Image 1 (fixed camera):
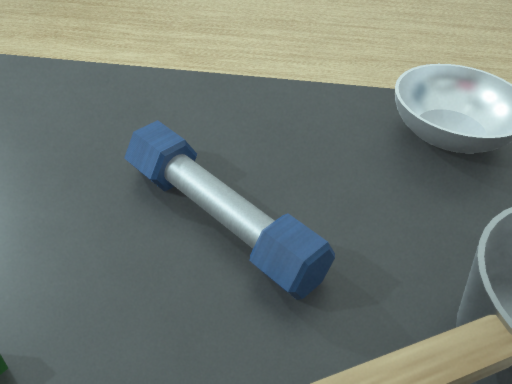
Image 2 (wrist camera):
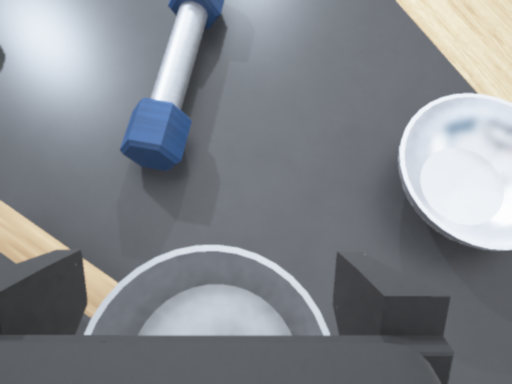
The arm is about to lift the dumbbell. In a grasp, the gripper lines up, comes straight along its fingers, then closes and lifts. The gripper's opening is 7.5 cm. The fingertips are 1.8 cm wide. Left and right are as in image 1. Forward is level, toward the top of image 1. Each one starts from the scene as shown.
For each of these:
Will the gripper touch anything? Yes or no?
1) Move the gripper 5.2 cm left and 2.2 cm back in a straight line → No
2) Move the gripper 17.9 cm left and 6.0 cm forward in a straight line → No
